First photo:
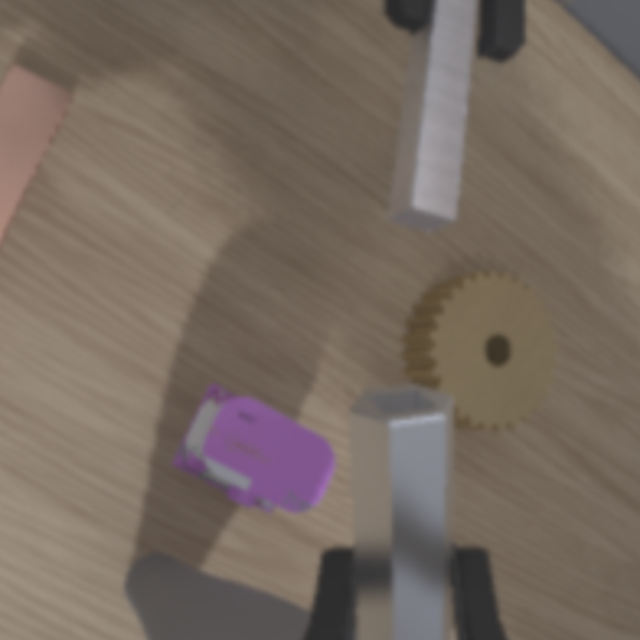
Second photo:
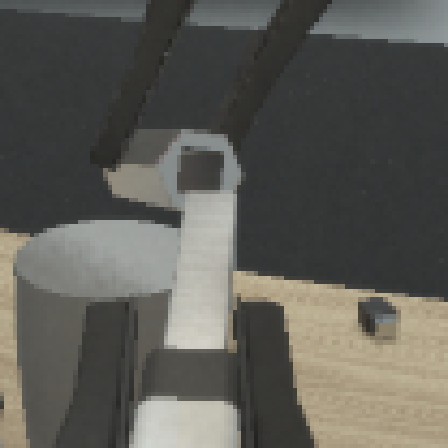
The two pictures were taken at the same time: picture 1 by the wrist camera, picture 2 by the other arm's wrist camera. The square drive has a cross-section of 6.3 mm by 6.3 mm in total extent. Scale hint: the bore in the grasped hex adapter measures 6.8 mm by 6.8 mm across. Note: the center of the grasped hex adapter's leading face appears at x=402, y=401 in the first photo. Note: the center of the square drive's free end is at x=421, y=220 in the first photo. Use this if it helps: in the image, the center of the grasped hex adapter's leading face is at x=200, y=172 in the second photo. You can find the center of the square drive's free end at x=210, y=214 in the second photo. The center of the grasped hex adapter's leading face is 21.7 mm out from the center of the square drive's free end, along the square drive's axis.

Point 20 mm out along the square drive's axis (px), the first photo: x=402, y=381
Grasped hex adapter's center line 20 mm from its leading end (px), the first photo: x=404, y=543
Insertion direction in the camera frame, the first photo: [0.12, -0.97, 0.21]
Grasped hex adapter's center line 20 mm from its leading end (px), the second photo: x=163, y=168
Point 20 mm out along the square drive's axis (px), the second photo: x=216, y=152
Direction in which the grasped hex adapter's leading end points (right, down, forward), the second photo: [0.28, -0.12, -0.95]
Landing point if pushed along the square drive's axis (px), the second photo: x=191, y=241
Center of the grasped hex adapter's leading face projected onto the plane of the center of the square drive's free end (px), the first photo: x=422, y=232
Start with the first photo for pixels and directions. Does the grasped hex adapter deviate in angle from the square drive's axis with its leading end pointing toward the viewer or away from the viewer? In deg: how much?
29° toward
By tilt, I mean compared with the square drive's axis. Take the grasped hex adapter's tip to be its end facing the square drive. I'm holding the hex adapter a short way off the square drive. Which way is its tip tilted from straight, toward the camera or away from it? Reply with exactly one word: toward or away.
toward
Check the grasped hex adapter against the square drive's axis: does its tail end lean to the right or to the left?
Right
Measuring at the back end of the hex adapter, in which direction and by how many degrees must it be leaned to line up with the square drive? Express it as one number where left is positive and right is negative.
+7°
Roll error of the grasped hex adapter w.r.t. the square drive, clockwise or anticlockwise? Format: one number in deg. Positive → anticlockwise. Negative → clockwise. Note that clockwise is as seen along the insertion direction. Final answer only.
10
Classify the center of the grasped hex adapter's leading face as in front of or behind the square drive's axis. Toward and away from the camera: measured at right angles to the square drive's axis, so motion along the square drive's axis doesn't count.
Behind
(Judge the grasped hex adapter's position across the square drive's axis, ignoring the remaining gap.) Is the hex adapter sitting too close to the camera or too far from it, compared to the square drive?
Too far
